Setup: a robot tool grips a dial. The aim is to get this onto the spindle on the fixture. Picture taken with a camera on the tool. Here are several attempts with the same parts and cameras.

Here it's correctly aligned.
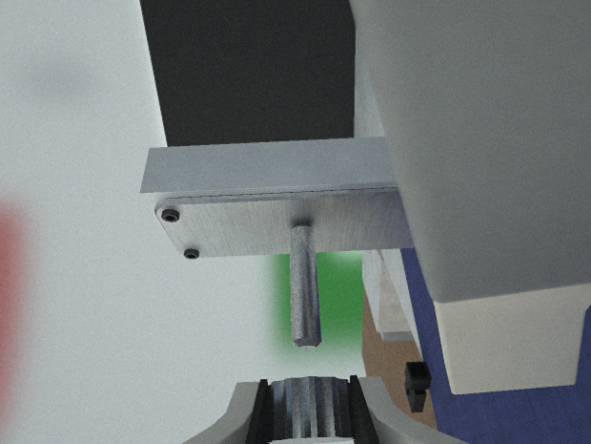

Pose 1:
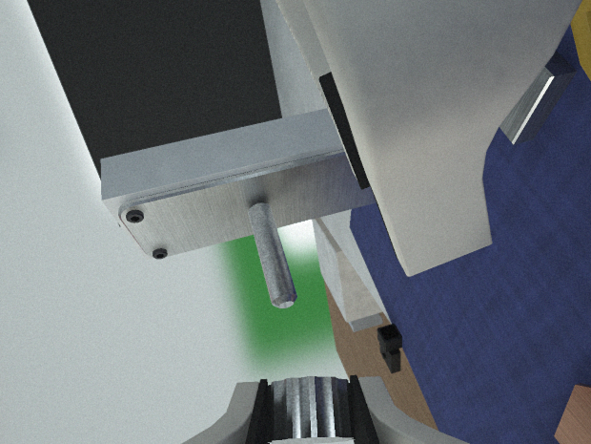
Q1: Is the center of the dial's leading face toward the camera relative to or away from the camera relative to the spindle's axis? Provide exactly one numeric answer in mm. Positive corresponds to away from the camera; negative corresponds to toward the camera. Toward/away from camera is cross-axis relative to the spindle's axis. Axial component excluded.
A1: -5.4
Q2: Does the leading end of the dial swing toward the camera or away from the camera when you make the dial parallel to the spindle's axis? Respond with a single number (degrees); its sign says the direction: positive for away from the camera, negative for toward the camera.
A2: 0
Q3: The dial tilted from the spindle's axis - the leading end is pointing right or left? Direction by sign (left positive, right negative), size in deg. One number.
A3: -14
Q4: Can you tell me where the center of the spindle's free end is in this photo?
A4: (286, 305)

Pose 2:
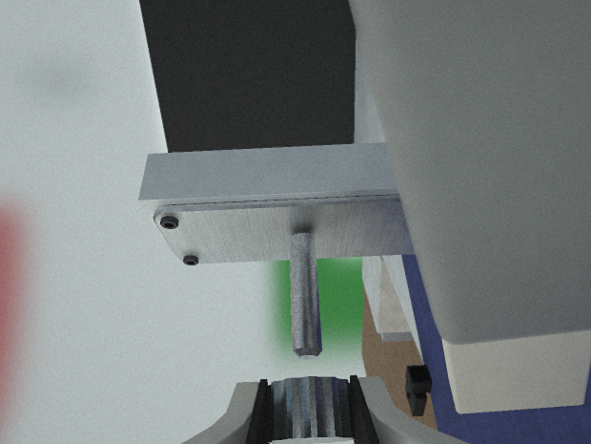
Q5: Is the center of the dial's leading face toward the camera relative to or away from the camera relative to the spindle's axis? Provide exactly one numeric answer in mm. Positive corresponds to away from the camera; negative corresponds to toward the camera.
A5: 0.1
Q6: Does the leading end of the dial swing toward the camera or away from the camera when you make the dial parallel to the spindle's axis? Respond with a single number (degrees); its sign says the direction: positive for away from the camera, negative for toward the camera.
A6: 0
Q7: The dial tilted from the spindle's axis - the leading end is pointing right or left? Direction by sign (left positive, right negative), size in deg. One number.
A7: 0
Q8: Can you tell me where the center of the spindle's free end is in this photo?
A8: (307, 357)

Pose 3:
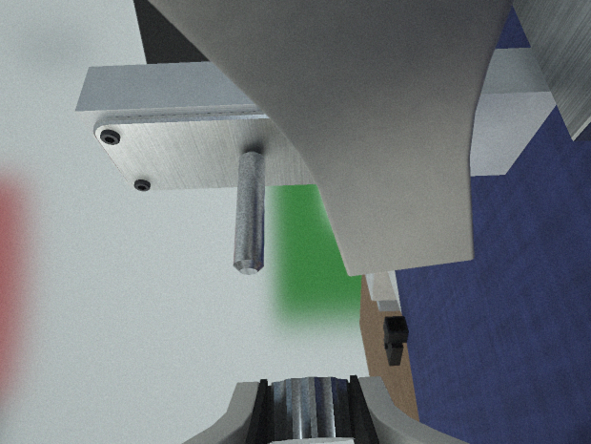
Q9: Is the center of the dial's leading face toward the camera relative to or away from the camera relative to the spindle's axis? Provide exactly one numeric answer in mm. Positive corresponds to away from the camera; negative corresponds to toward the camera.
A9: 12.9
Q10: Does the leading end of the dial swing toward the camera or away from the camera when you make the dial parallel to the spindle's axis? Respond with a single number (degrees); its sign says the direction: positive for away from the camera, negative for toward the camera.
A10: -3
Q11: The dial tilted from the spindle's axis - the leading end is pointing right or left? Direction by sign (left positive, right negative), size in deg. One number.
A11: 1
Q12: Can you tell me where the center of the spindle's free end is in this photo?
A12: (248, 271)
